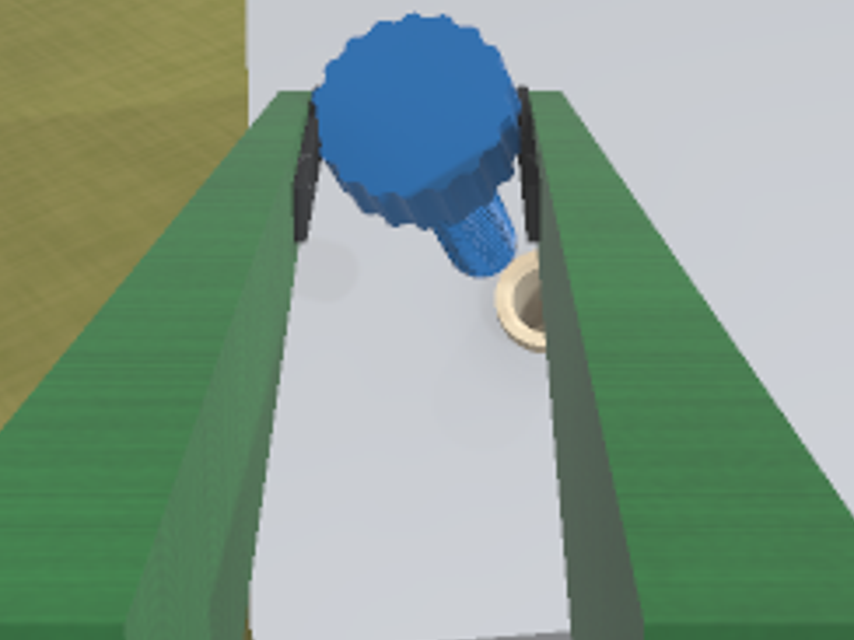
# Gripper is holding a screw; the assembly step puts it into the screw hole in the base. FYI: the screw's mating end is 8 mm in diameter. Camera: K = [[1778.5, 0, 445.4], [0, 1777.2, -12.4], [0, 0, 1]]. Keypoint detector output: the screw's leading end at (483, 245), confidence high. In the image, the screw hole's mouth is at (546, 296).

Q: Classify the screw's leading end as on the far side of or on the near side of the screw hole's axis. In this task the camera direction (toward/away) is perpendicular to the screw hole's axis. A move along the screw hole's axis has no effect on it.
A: near side
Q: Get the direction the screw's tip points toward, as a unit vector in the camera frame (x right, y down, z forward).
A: [0.21, 0.50, 0.84]
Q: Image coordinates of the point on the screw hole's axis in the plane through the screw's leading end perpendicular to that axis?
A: (534, 227)
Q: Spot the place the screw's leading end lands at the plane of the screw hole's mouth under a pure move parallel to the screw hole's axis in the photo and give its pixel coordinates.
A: (499, 314)
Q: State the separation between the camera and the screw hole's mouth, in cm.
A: 21.7 cm
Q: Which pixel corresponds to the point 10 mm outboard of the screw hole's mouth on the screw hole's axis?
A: (541, 265)
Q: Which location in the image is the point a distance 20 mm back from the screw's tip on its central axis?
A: (445, 171)
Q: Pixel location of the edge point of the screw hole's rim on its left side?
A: (512, 303)
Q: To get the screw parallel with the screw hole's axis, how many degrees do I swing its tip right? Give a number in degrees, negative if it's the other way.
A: -6
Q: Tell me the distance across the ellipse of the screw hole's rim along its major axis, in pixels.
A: 69
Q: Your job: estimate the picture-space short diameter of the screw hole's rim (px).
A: 65
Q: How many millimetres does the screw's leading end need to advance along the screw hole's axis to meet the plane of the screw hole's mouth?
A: 21.0 mm
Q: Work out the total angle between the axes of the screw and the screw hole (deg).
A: 6
